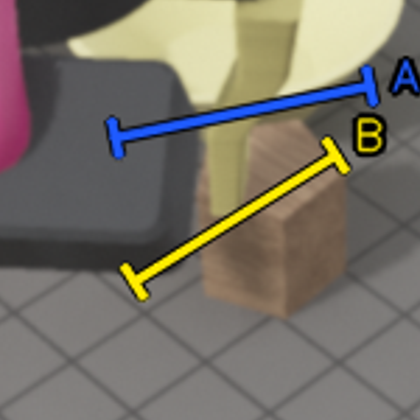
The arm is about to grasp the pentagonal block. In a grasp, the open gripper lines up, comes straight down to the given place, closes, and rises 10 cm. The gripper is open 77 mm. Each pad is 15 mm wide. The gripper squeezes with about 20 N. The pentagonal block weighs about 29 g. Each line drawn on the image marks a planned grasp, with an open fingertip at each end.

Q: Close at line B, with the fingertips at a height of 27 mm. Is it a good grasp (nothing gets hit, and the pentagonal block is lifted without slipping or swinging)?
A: Yes
